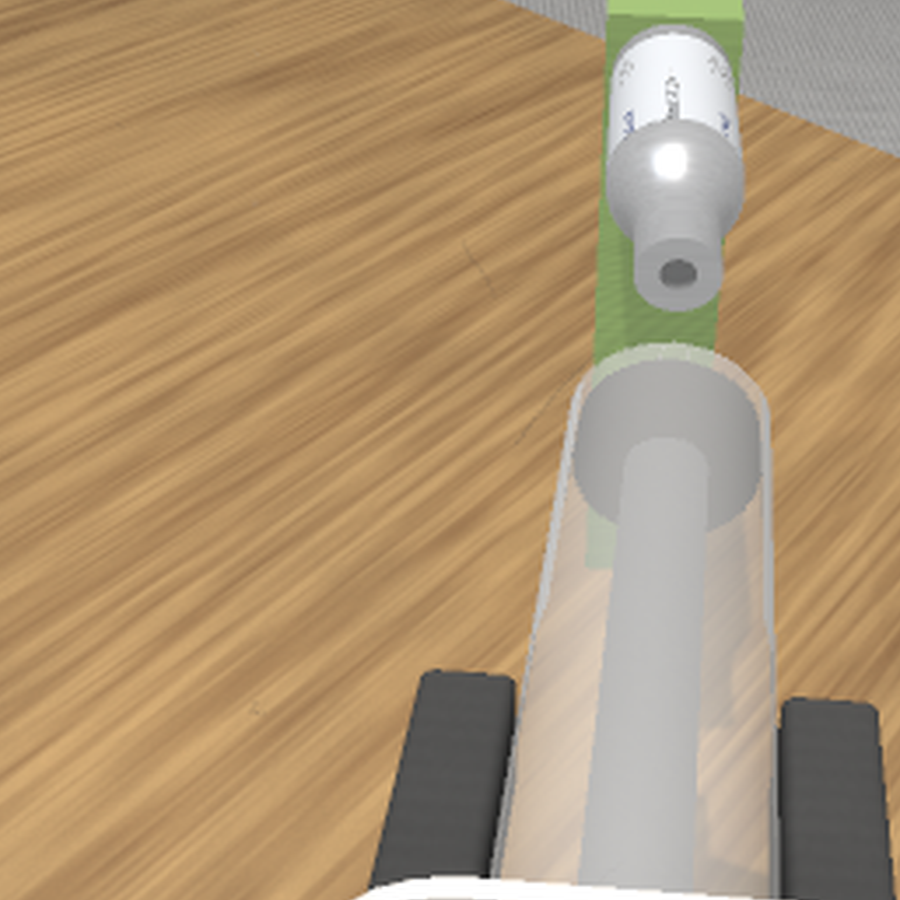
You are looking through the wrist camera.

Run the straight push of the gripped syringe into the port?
No. Tilt the gripped syringe's rear end 3.7° to the right, pivoting on its tip. Shift the gripped syringe 0.7 mm to the right and 3.2 mm toward the viewer. Then push it straight in.
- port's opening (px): [678, 275]
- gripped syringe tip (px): [675, 353]
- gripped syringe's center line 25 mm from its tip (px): [663, 502]
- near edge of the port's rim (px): [678, 259]
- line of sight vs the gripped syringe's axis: 38.8°
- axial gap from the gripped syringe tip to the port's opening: 12.0 mm
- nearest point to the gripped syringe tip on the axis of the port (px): [680, 332]
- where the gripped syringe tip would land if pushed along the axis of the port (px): [673, 295]
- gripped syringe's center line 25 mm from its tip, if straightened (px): [679, 502]
